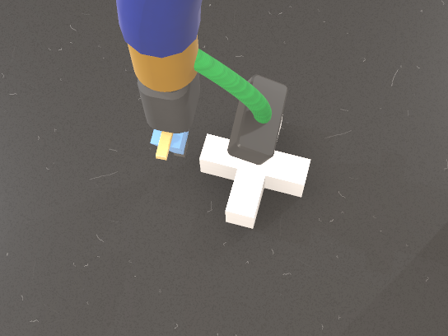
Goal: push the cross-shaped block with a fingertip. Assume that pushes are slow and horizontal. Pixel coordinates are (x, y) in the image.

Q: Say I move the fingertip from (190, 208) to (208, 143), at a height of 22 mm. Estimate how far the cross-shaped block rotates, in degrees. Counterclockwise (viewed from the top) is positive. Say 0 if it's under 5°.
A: -24

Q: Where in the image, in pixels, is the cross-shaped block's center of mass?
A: (254, 165)

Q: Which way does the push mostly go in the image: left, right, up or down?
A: up
